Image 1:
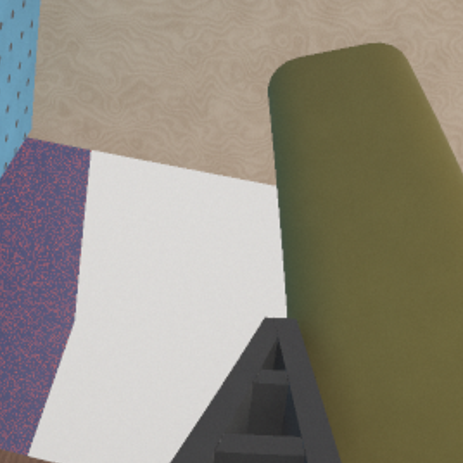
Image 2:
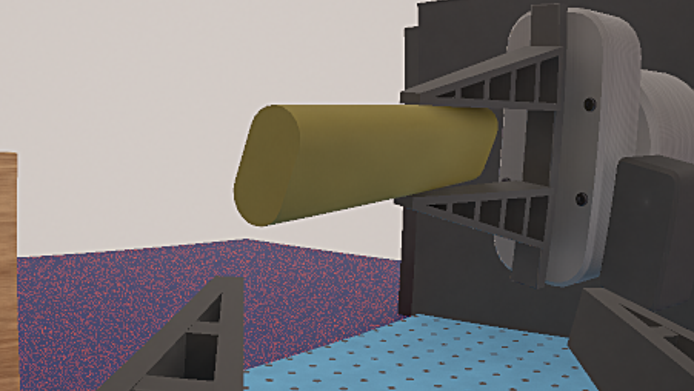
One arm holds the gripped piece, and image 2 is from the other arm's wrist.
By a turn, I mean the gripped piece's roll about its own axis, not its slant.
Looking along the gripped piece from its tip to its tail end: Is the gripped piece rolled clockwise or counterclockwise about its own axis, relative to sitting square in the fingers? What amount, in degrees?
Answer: clockwise, 18°
